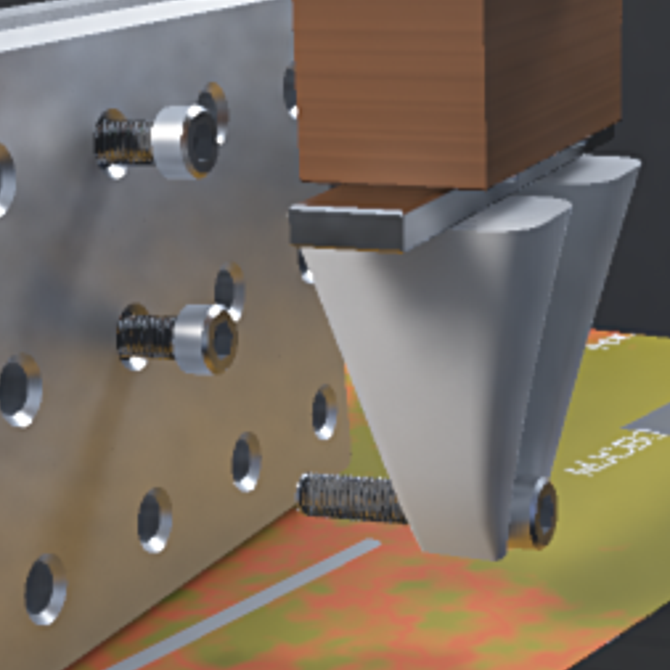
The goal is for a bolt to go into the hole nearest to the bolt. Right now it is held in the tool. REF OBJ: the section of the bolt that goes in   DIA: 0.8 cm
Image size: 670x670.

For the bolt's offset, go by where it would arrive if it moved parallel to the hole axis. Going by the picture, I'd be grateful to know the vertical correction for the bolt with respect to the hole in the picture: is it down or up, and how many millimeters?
Down, 7.0 mm
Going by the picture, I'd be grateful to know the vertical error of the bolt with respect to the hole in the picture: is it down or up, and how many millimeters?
Up, 7.0 mm
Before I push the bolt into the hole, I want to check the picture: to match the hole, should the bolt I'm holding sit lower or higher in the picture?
lower
